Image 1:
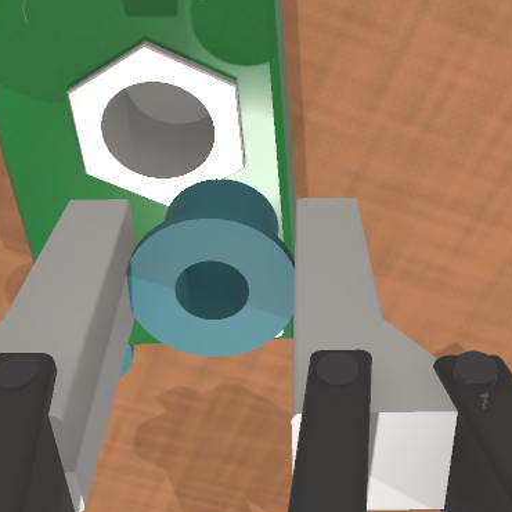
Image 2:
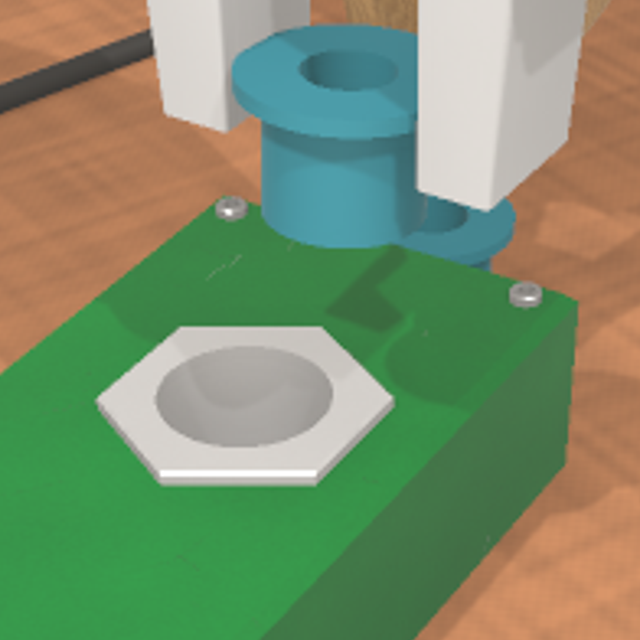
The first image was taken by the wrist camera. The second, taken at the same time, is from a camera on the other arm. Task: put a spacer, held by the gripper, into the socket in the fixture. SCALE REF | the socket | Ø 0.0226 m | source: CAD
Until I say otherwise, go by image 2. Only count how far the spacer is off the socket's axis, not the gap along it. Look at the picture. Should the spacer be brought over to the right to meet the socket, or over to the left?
left
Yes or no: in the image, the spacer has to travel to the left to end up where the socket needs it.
Yes
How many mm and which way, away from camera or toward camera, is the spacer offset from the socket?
9.0 mm toward the camera.
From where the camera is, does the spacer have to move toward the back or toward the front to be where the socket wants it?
back
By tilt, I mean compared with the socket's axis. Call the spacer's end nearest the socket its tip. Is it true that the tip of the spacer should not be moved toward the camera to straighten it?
Yes
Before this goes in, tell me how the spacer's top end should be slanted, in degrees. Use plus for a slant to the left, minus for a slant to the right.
+3°
